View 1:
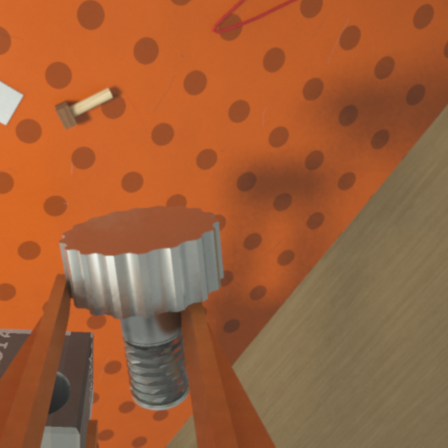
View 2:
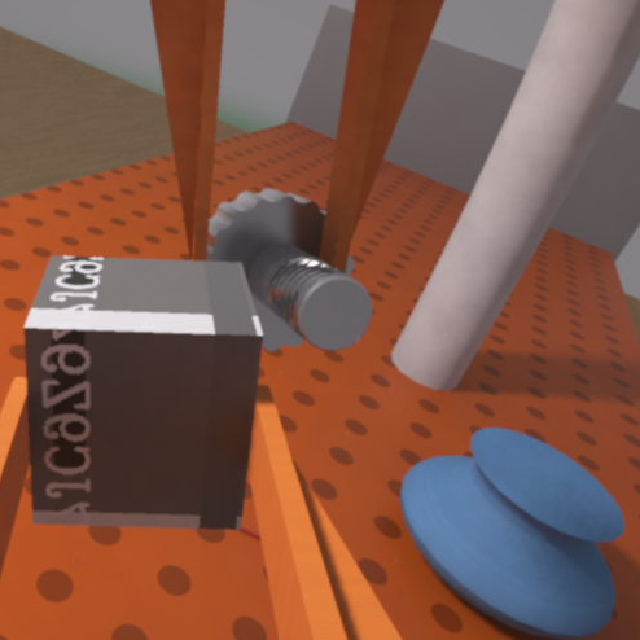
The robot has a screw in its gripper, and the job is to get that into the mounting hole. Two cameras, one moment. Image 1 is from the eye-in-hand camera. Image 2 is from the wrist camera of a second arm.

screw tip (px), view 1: (160, 391)
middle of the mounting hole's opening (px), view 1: (40, 391)
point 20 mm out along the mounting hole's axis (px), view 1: (36, 331)
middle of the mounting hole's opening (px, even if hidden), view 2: (173, 314)
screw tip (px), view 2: (336, 315)
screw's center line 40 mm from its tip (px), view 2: (268, 267)
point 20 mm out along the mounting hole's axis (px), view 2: (171, 273)
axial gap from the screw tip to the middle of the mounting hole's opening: 1.9 mm
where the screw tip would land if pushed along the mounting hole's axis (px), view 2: (338, 319)
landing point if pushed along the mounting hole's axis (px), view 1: (160, 396)
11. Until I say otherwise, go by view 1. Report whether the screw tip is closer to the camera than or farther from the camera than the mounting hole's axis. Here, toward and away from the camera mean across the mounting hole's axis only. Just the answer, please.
closer
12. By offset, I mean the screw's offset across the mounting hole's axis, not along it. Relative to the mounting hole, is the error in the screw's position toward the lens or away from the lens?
Toward the lens
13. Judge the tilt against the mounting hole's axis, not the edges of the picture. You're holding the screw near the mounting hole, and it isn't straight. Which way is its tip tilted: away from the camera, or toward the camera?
toward
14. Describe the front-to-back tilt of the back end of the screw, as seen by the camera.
Leaning away from the camera
